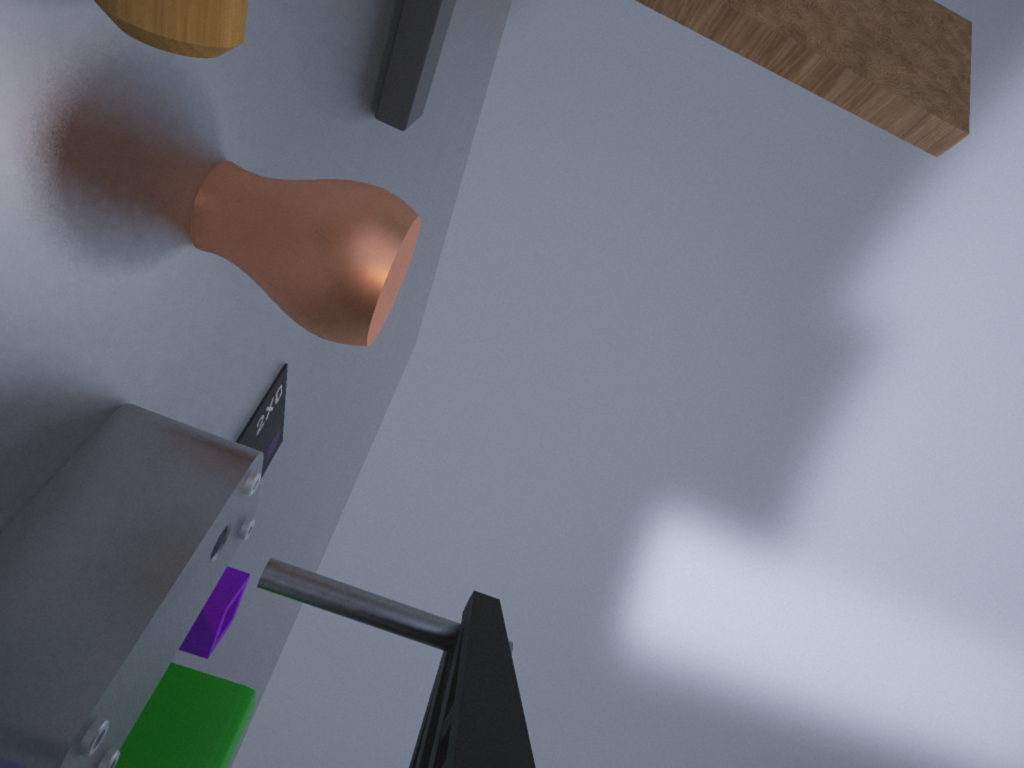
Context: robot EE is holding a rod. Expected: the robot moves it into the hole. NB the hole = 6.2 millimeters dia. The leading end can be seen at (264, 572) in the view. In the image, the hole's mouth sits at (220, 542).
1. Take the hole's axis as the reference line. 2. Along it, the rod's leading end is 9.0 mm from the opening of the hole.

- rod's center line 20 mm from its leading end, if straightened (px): (376, 610)
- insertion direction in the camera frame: [-0.92, -0.38, -0.14]
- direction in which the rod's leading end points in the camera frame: [-0.92, -0.38, -0.14]
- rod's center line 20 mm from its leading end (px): (376, 610)
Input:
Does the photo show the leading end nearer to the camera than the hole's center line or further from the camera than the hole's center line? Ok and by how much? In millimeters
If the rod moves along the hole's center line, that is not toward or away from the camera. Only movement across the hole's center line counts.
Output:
2 mm nearer
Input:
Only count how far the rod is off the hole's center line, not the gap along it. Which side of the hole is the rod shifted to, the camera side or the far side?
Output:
The camera side, 2 mm.
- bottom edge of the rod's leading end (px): (257, 587)
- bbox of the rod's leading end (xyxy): [257, 557, 271, 587]
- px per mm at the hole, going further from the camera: 1.2
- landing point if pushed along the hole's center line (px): (212, 554)
